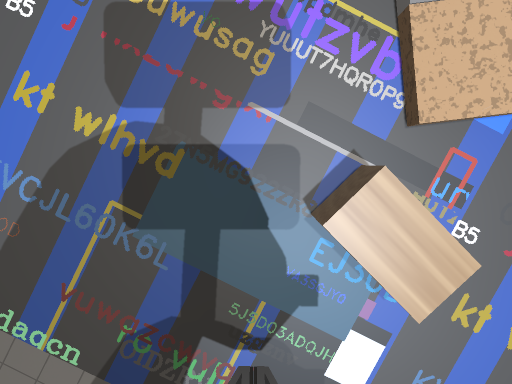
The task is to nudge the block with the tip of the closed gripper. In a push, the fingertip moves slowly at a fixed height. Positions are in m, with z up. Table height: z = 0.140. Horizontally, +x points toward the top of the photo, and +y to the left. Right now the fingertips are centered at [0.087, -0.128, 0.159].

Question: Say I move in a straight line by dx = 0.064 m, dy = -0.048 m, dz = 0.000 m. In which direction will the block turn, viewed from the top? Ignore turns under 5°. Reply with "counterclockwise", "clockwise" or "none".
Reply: clockwise

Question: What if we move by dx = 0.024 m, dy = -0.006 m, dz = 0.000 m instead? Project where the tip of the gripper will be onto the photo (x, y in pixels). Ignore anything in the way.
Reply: [269, 315]

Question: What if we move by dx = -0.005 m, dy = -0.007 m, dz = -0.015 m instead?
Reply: [269, 366]
